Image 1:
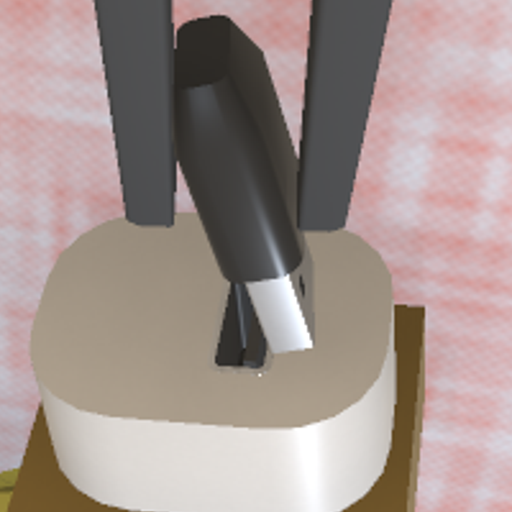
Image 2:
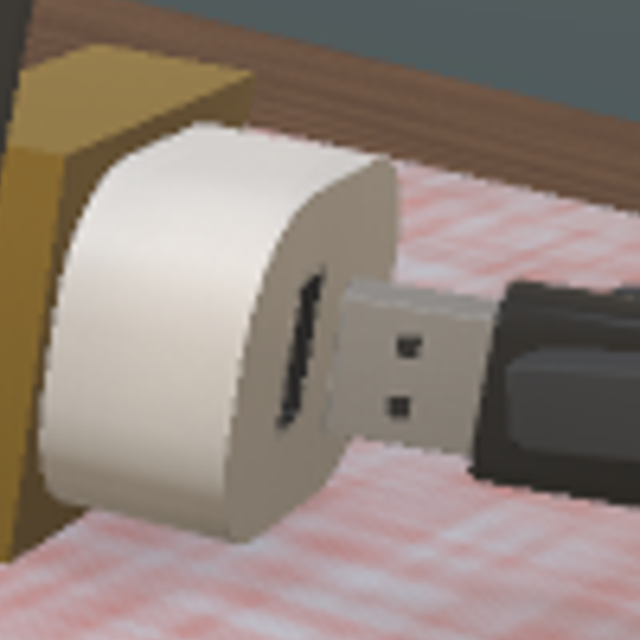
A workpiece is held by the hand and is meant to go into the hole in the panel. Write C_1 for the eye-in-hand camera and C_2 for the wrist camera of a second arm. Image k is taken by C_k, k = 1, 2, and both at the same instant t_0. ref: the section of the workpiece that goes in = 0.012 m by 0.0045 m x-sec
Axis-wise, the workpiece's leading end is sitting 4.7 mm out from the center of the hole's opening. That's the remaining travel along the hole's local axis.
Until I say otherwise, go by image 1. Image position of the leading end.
(293, 307)
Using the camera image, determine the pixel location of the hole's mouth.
(247, 321)
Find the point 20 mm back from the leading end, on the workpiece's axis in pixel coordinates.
(243, 166)
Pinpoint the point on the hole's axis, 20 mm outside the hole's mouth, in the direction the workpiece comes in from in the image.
(232, 184)
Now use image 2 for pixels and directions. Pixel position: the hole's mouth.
(300, 350)
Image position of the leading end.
(336, 355)
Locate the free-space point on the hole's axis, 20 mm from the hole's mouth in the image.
(537, 403)
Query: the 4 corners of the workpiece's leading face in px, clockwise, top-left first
(352, 275), (331, 412), (321, 433), (343, 295)
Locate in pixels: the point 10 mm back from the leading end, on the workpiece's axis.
(462, 375)
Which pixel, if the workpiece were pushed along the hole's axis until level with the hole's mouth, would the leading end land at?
(281, 342)
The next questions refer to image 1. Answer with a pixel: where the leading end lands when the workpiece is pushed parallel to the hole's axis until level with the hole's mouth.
(295, 338)
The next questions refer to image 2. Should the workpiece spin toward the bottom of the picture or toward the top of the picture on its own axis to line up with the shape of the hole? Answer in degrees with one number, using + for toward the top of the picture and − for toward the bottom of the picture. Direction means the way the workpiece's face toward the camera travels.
8
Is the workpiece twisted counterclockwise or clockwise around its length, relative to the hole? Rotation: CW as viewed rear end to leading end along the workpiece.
Counterclockwise
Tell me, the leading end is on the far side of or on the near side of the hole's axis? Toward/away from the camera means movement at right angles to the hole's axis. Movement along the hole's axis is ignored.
Near side
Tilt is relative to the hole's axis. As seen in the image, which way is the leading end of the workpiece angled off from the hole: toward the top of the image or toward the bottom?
bottom
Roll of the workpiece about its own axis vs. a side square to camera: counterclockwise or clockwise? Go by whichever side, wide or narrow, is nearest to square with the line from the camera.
Counterclockwise
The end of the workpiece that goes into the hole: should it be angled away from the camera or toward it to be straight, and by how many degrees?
Away from the camera, 10°
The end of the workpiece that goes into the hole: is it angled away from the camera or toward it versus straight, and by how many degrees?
Toward the camera, 10°
